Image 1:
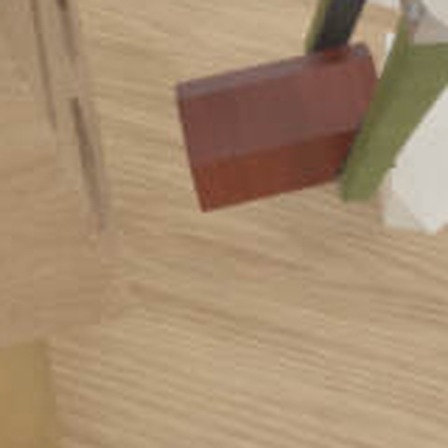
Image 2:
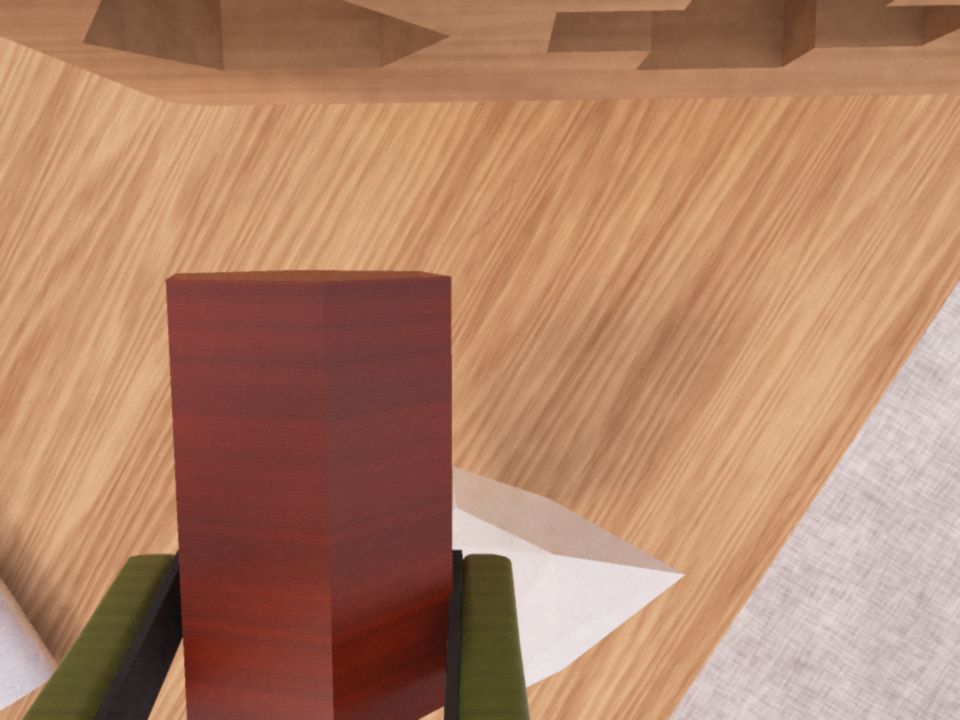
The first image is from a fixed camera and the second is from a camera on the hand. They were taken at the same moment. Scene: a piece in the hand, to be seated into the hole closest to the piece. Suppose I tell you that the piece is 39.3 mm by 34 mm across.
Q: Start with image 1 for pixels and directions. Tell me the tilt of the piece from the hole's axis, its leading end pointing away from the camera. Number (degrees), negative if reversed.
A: 1
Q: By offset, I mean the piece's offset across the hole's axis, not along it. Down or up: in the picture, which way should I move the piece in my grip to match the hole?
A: up
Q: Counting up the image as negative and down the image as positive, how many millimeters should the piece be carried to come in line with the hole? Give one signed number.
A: -2.3 mm
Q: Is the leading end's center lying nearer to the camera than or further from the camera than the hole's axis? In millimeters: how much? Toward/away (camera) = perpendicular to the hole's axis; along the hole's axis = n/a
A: Further, 8.7 mm
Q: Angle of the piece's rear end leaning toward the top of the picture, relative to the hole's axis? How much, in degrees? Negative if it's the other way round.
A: 0
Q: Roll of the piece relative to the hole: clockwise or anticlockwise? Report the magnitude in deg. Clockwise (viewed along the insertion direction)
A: Anticlockwise, 13°
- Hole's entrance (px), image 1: (88, 163)
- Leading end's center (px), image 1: (188, 147)
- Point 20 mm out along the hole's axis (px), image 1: (158, 146)
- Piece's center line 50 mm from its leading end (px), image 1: (356, 108)
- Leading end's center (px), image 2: (307, 274)
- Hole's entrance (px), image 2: (265, 39)
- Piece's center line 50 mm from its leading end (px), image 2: (317, 635)
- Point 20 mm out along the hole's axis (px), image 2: (273, 212)
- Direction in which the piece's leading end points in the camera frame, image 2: [0.00, -0.99, -0.14]
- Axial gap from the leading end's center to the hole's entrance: 27.9 mm
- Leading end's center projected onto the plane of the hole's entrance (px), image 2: (299, 54)
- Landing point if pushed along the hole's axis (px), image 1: (93, 170)
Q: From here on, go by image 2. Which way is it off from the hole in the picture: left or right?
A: Right
